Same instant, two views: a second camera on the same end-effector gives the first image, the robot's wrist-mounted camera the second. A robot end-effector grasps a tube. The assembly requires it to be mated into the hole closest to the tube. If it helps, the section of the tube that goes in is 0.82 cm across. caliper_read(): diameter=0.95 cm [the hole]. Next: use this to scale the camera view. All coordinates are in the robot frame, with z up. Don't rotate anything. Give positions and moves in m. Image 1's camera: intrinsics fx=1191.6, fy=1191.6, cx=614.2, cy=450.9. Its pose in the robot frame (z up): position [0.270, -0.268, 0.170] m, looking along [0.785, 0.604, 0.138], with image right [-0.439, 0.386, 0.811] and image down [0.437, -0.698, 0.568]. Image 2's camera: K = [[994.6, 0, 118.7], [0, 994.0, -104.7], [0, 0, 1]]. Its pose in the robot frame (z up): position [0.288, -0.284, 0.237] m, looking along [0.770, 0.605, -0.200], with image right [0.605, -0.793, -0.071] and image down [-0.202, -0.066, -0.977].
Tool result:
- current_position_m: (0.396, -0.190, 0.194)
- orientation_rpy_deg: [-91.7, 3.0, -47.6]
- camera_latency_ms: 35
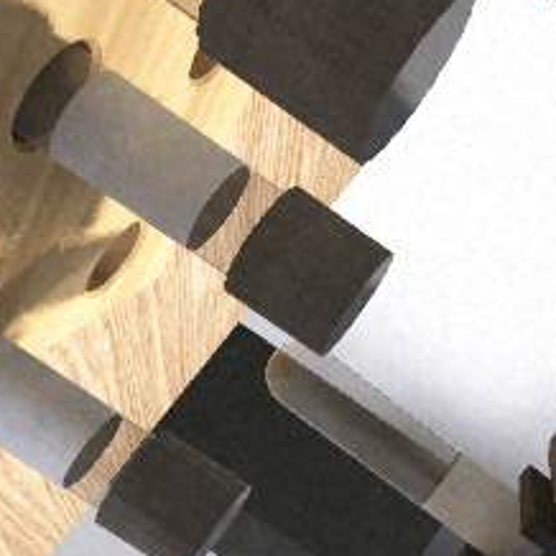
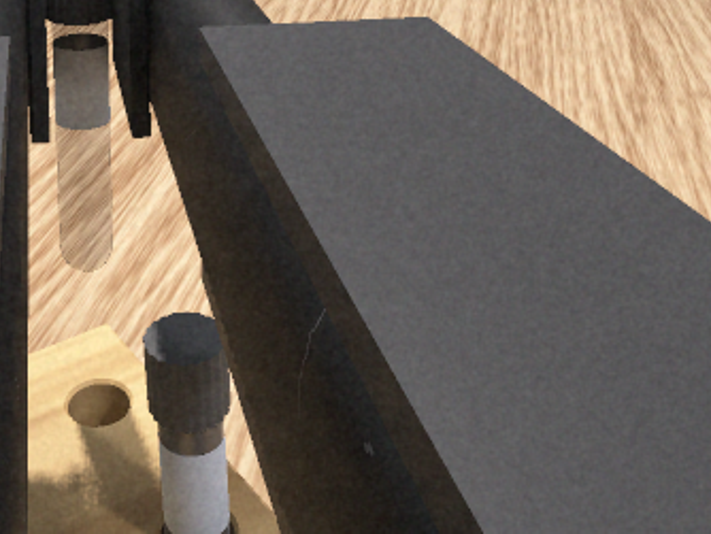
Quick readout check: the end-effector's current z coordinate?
0.194 m
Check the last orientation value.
[-91.7, 3.0, -47.6]
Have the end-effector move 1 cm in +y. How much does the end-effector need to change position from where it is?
(0.000, 0.010, 0.000)
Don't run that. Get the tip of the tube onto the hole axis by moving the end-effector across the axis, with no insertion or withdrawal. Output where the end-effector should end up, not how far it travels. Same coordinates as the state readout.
(0.391, -0.194, 0.194)
